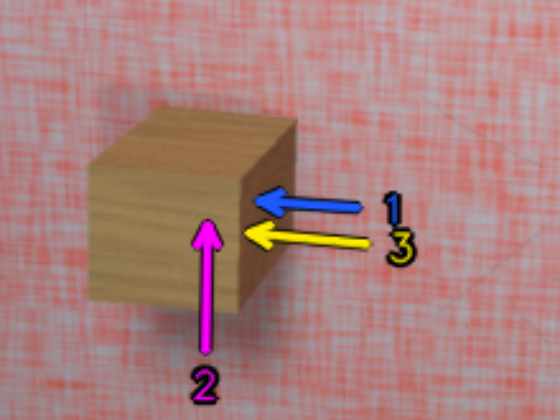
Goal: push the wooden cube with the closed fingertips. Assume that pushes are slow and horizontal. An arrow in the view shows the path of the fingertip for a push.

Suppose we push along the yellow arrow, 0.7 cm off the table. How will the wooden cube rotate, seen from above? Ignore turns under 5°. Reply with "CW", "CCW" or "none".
CW
